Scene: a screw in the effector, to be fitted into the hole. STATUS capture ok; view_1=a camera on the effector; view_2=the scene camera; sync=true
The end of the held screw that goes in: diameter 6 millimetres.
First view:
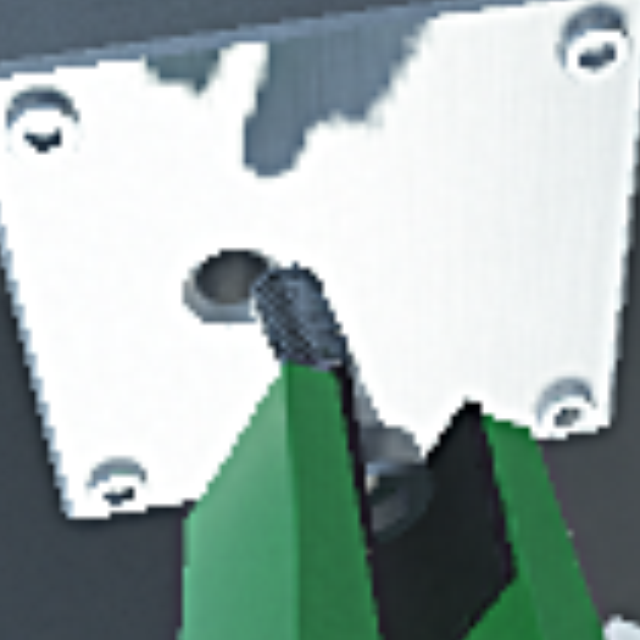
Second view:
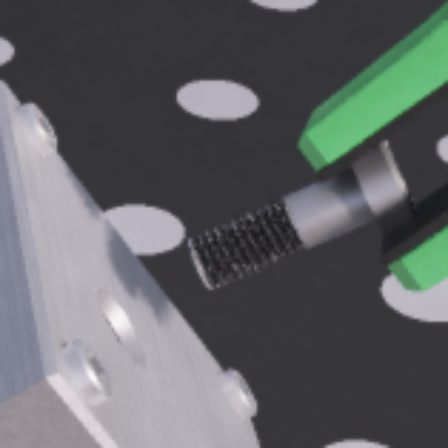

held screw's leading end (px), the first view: (284, 288)
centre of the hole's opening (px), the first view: (235, 288)
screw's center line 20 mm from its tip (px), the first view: (363, 481)
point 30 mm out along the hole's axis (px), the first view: (292, 571)
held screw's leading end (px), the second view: (199, 265)
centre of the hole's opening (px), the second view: (121, 326)
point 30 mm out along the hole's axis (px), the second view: (380, 176)
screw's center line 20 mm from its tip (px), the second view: (377, 187)
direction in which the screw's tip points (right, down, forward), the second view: [-0.89, 0.41, 0.19]
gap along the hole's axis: 9 mm
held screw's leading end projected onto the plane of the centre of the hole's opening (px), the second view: (128, 306)
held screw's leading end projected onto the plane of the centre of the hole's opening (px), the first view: (268, 217)

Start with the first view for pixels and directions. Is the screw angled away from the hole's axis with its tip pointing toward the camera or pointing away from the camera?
toward

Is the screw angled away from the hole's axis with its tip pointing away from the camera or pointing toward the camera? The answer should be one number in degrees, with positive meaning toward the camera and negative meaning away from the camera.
2

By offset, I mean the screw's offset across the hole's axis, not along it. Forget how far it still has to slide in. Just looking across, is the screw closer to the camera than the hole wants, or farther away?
closer

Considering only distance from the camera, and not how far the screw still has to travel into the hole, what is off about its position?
It is too close to the camera

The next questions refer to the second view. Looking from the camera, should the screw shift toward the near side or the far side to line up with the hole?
Near side

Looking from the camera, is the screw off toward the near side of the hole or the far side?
Far side
